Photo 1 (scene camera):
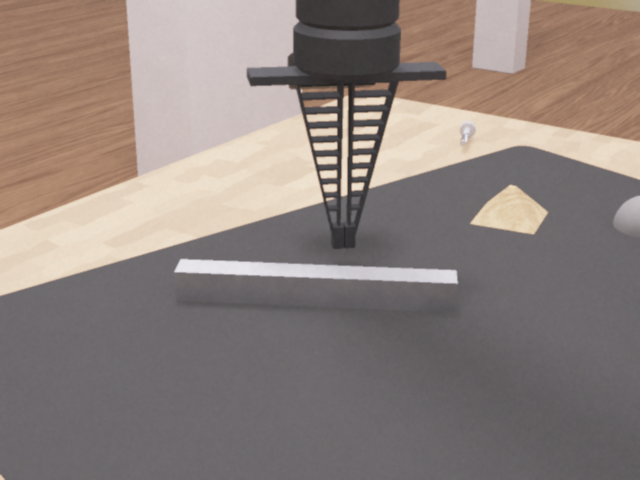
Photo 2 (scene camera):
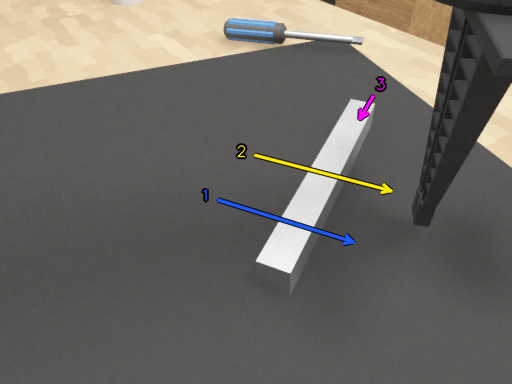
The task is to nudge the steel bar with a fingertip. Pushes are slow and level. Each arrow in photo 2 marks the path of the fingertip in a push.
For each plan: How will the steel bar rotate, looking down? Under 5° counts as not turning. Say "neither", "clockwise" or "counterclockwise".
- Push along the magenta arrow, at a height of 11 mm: neither
